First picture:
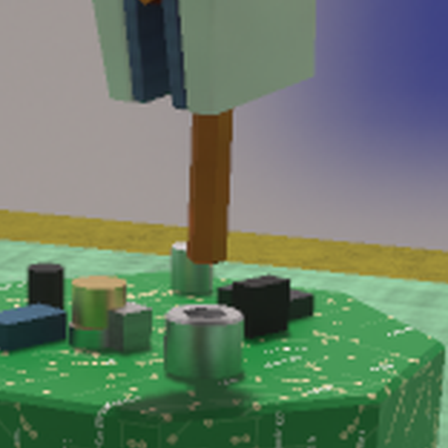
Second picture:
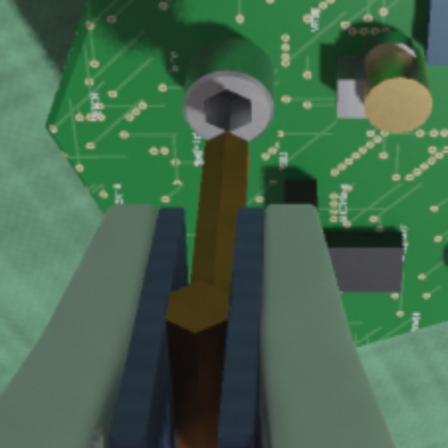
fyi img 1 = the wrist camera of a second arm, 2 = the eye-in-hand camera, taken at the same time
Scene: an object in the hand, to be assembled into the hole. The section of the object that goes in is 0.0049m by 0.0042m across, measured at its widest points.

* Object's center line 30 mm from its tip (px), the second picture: (207, 389)
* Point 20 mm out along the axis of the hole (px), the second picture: (217, 242)
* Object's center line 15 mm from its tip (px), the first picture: (211, 133)
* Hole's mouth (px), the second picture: (228, 111)
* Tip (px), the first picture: (206, 261)
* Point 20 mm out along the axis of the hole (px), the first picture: (211, 144)
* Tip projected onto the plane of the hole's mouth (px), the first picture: (204, 312)
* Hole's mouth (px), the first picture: (204, 312)
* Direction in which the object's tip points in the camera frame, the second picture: [-0.01, -0.55, 0.84]
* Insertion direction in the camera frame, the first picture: [-0.01, 0.93, 0.38]
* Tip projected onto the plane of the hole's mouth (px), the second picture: (230, 112)
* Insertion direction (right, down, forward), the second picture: [-0.01, -0.55, 0.84]
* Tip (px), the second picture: (227, 148)
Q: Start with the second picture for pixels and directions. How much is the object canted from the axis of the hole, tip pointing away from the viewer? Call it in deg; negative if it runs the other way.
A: 0.0
